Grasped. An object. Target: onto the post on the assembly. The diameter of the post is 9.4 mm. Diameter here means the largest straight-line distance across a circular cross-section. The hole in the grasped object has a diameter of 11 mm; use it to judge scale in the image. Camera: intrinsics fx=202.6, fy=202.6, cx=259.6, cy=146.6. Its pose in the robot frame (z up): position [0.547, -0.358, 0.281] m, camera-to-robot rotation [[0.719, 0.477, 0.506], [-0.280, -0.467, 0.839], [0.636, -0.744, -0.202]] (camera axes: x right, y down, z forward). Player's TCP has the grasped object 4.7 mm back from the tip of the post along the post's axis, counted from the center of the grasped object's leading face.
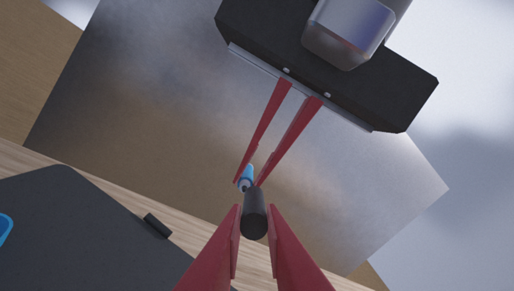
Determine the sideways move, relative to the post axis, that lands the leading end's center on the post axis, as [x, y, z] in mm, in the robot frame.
[-6.6, 2.7, -3.5]

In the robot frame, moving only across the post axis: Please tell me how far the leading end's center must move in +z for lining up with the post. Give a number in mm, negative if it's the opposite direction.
-3.5

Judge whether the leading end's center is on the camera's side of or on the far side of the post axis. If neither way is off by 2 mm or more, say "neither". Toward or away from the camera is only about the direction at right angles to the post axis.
neither

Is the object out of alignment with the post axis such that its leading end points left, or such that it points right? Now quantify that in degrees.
0°

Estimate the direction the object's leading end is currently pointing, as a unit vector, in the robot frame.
[0.45, 0.88, -0.17]
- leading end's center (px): (254, 194)
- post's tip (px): (243, 190)
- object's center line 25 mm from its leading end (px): (253, 207)
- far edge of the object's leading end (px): (253, 204)
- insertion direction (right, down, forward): [-0.03, -0.07, 1.00]
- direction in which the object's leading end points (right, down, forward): [-0.03, -0.07, 1.00]
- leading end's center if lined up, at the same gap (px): (243, 192)
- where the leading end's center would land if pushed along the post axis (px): (254, 193)
